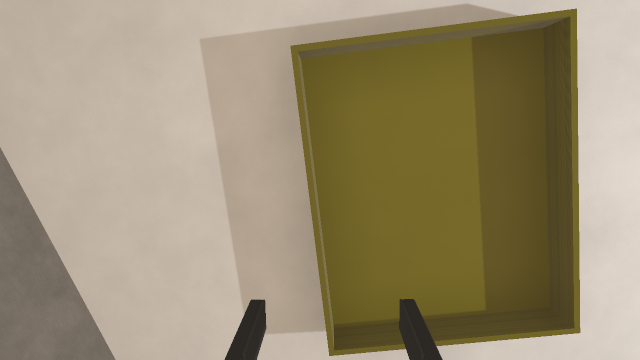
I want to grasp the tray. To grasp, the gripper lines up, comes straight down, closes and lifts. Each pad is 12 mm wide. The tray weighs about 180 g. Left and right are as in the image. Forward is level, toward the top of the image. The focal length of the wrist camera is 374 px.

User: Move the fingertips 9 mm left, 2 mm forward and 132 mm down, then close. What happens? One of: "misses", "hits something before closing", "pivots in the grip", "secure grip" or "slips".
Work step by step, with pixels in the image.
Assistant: Open fingertips: (284, 217) and (353, 216)
Their height above the table: 14 mm
Way in: clear.
The fingers overlap it by 18 mm from their tips.
Width at the pads: 4 mm
Once gripped, the pads press on it head-on.
Weight: about 180 g
Center of mass: (433, 190), 86 mm horizontally from the middle of where it's gripped
The pads can hold that.
Answer: secure grip
